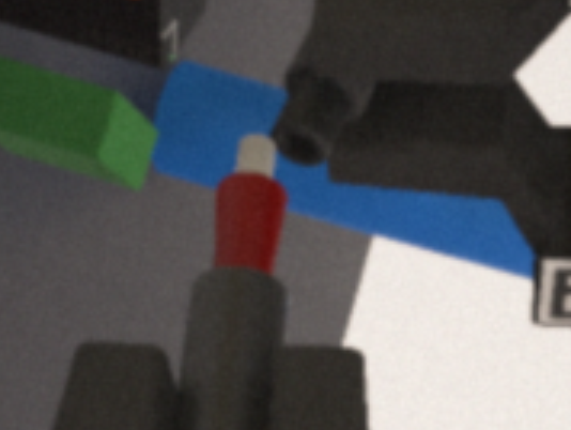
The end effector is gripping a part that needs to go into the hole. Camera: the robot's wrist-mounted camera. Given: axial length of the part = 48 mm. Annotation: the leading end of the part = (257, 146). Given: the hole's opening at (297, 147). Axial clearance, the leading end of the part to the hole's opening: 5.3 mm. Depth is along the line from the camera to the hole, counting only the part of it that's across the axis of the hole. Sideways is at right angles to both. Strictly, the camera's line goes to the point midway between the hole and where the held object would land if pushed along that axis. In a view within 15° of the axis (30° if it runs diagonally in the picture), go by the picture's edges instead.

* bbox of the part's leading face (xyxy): [239, 133, 275, 158]
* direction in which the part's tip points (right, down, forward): [0.00, -0.85, 0.53]
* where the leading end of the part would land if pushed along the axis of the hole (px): (273, 113)
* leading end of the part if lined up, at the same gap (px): (282, 179)
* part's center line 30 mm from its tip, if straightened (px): (151, 357)
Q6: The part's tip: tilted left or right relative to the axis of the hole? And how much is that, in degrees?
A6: left, 15°
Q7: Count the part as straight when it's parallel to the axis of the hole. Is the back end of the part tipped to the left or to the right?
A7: right
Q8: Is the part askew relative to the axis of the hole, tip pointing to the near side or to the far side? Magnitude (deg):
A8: far side, 8°
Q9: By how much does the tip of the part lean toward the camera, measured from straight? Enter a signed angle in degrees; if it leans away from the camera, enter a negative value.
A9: -8°
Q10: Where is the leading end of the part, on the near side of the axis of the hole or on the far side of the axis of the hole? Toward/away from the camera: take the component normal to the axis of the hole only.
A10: near side
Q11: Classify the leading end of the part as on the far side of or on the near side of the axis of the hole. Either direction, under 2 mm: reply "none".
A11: near side
